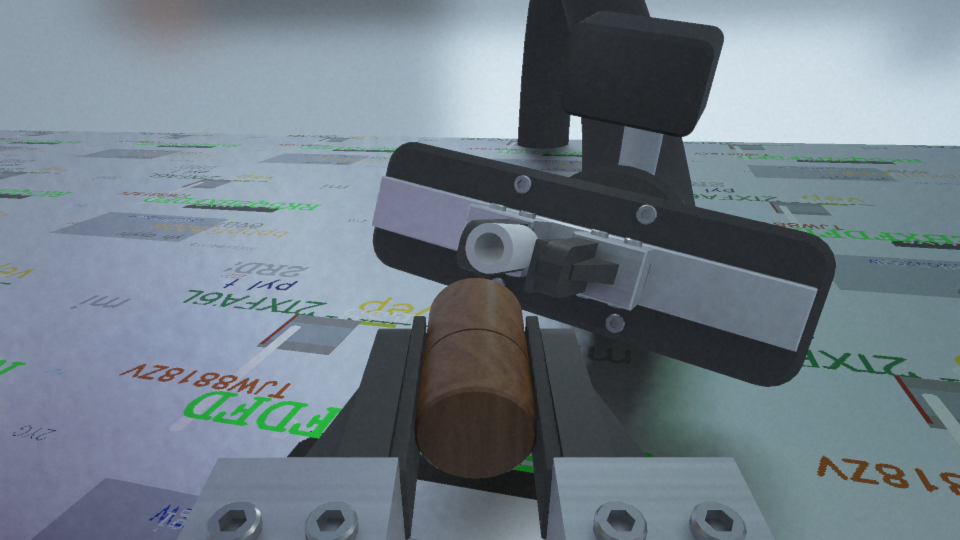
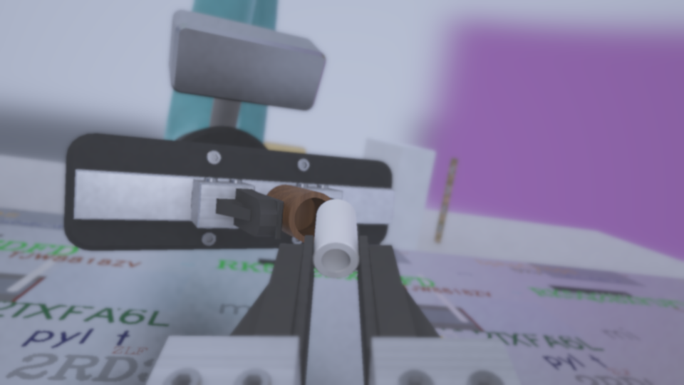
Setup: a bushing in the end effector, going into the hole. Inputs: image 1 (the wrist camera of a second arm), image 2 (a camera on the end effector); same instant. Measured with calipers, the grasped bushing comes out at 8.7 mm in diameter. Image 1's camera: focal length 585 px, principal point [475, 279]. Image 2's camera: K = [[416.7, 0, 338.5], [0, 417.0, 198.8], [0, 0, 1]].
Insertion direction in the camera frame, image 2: [-0.44, -0.11, 0.89]
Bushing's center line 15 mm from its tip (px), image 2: [335, 257]
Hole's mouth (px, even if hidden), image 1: [475, 318]

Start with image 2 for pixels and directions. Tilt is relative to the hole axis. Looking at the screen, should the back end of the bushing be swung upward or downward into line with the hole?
upward

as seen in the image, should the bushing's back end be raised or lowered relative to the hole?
it should be raised.
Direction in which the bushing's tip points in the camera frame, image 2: [0.00, -0.47, 0.88]
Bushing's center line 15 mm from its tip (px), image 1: [516, 246]
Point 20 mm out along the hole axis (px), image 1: [475, 256]
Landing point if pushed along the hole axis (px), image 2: [306, 206]

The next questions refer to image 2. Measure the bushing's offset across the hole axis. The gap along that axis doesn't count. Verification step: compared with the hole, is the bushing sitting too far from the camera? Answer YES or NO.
NO
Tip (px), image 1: [488, 248]
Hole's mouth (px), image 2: [313, 218]
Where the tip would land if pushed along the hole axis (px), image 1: [491, 301]

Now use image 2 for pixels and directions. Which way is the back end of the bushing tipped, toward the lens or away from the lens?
Toward the lens

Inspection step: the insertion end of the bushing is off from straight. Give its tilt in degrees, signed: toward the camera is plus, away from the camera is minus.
-16°
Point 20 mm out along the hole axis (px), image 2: [349, 231]
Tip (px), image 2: [336, 216]
